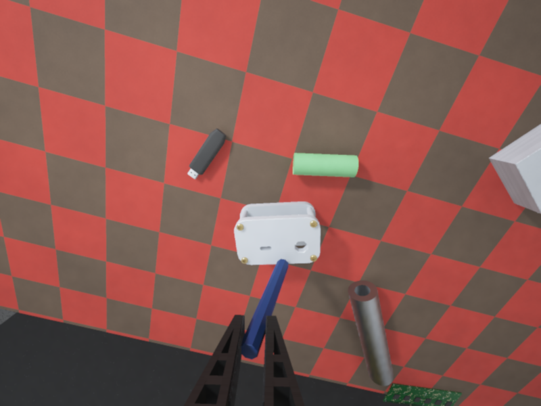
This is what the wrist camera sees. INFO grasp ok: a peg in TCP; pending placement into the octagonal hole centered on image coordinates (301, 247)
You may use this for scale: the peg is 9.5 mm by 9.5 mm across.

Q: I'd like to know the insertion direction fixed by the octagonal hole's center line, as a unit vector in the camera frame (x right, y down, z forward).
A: [0.04, -0.37, 0.93]

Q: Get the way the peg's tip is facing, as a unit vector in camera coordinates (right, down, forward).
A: [0.26, -0.29, 0.92]

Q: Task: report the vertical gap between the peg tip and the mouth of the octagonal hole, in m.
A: 0.0022

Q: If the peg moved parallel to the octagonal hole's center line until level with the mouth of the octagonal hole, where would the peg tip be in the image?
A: (282, 262)

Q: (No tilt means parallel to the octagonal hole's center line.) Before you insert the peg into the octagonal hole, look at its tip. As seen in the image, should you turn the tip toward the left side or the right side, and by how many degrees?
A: The left side, 12 degrees

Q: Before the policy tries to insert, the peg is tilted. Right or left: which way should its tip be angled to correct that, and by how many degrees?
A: Left, 12 degrees

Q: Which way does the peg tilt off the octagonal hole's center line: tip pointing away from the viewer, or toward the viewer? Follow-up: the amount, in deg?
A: 6 deg away

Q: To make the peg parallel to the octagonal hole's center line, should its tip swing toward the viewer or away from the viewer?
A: Toward

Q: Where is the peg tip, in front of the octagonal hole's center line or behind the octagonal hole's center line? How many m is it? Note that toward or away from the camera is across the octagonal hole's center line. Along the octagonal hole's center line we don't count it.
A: 0.0138 m behind

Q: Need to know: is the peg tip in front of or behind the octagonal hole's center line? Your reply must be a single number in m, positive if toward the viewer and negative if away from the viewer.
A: -0.0138

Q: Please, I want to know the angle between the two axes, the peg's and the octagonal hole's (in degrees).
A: 14
